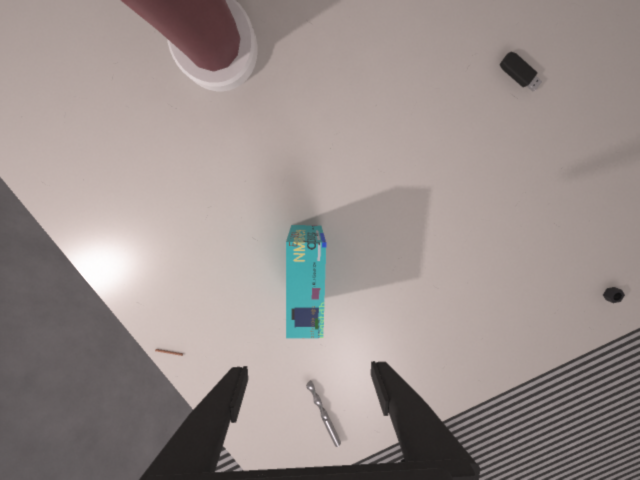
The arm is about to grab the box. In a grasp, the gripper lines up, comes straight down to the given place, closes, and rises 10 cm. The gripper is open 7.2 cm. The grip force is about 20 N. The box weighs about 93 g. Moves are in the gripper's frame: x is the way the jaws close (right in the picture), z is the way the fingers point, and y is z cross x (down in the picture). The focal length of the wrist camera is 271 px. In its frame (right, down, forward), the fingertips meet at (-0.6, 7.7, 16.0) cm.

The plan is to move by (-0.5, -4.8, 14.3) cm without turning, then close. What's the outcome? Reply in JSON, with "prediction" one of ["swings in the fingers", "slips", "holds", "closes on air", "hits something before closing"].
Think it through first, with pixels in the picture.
Open fingertips: (269, 237) and (337, 236)
Their height above the table: 6.5 cm
Way in: clear.
The fingers overlap it by 2.7 cm from their tips.
Width at the pads: 3.8 cm
Once gripped, the pads press on it head-on.
Weight: about 93 g
Center of mass: (305, 275), 5.1 cm horizontally from the middle of where it's gripped
The pads can hold that.
Answer: {"prediction": "holds"}

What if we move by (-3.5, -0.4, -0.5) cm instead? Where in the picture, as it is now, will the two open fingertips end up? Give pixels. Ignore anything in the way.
(183, 374) and (312, 370)

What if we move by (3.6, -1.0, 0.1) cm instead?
(309, 353) and (429, 349)
